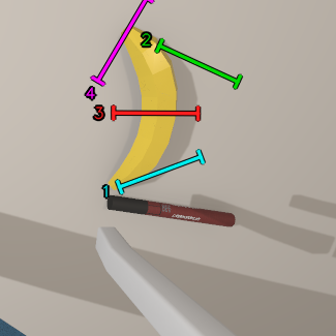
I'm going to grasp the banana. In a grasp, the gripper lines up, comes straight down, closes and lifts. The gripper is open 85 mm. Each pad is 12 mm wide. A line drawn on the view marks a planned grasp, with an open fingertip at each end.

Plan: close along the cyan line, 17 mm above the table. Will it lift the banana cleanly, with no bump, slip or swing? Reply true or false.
false
